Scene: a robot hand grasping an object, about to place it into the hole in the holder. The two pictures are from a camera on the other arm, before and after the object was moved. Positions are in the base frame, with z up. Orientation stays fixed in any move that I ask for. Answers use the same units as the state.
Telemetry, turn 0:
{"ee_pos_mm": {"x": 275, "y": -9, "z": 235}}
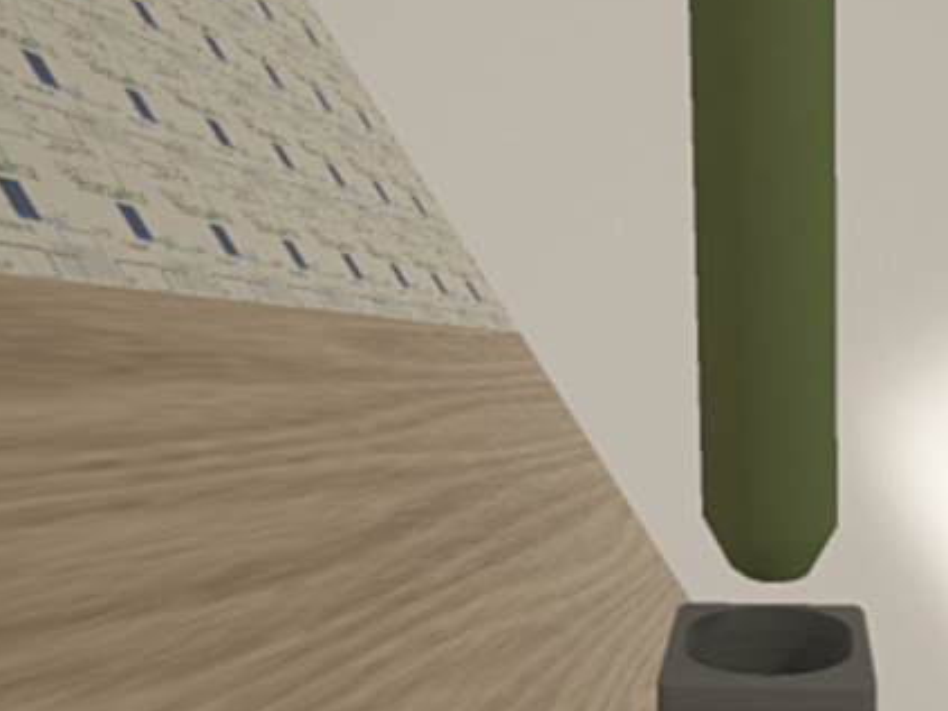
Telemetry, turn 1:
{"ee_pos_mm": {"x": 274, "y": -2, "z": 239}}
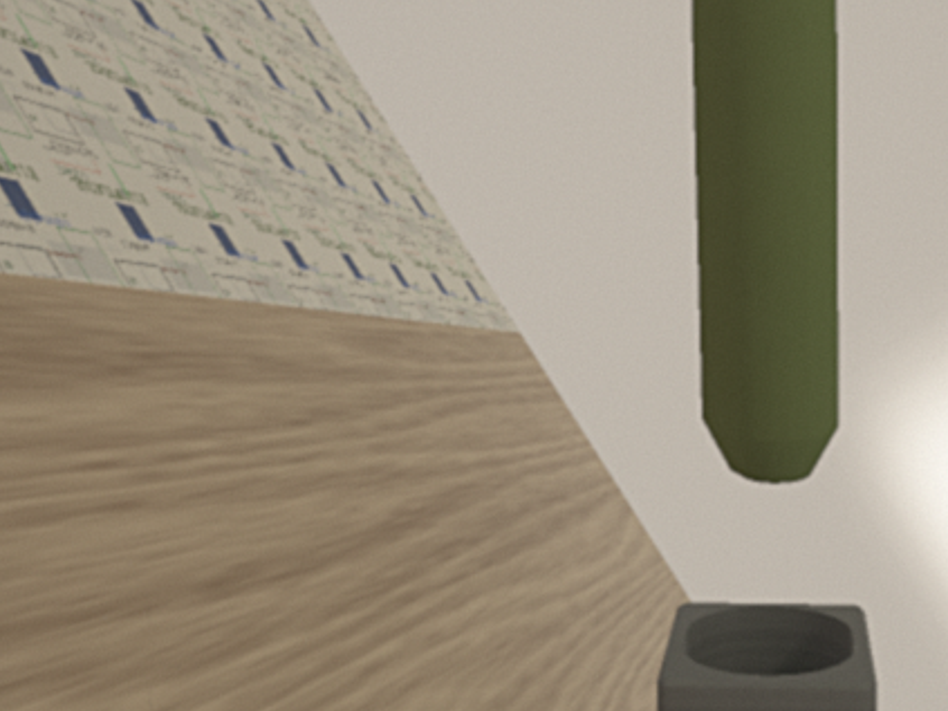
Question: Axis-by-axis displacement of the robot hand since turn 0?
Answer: {"x": -1, "y": 7, "z": 4}
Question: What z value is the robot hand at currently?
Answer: 239 mm
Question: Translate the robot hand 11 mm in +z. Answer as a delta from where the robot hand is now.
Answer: {"x": 0, "y": 0, "z": 11}
